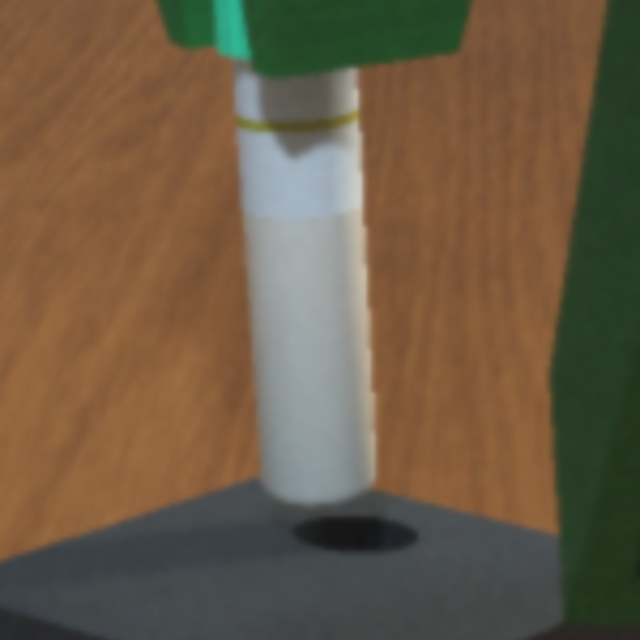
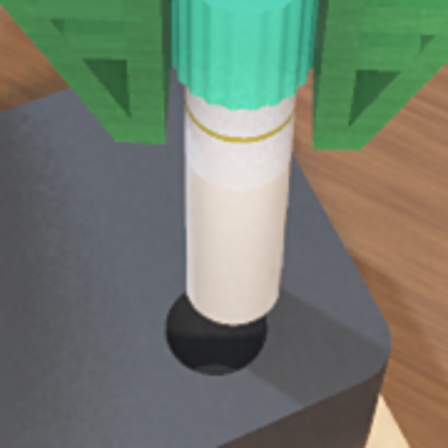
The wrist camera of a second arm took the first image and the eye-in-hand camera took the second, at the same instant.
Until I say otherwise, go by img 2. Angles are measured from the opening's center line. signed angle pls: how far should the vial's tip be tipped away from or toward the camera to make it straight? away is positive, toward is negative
+6.0°
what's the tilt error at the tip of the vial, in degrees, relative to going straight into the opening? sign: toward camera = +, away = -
+6.0°
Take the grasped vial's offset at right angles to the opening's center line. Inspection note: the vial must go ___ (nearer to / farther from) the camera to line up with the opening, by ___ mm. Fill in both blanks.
Nearer to, 3.1 mm
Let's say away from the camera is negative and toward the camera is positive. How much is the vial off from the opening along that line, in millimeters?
-3.1 mm
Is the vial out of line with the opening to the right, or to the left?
right
